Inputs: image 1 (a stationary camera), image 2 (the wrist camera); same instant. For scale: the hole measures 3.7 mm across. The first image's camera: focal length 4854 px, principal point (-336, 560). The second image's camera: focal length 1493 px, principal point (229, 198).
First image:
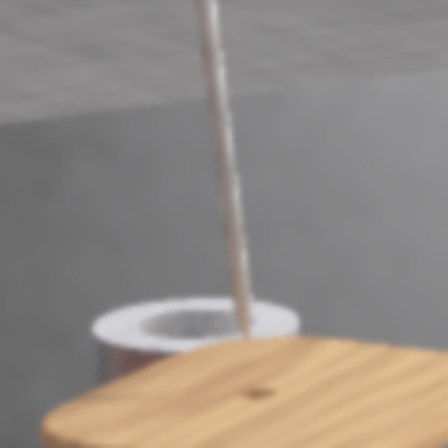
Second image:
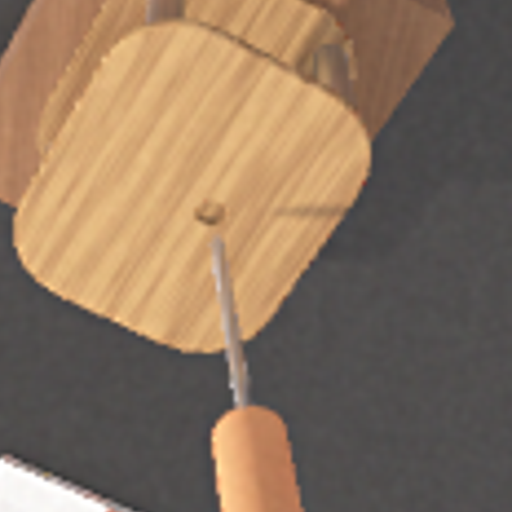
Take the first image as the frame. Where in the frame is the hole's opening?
(254, 393)

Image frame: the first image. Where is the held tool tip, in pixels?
(247, 341)

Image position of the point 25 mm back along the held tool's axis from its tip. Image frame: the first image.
(215, 87)

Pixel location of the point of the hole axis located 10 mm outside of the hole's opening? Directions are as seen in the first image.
(252, 292)

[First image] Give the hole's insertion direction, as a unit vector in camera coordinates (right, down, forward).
[0.06, 0.96, 0.29]

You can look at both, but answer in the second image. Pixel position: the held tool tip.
(216, 234)

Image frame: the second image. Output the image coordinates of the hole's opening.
(211, 213)

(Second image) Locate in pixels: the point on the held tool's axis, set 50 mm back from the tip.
(259, 497)

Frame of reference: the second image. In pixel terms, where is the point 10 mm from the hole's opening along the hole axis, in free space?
(210, 254)

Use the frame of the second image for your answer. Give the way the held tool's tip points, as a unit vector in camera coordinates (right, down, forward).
[-0.09, -0.48, 0.87]

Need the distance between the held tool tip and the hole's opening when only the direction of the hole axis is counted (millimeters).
5.1 mm

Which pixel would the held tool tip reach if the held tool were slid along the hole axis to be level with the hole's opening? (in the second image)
(216, 214)

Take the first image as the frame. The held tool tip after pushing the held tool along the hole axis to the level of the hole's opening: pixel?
(248, 393)

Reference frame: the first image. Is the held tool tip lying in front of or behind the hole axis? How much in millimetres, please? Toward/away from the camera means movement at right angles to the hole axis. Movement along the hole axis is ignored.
Behind, 0.1 mm

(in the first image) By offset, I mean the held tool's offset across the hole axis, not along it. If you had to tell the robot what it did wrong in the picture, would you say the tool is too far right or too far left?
I'd say it's too far left.

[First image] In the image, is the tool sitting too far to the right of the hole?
No

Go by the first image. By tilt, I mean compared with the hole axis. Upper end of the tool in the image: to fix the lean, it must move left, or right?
right

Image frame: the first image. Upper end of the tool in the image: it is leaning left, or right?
left

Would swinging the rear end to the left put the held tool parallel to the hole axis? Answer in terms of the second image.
Yes

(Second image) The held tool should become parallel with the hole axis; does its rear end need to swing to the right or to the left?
Left

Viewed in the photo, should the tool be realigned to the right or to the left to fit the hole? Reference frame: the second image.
Left
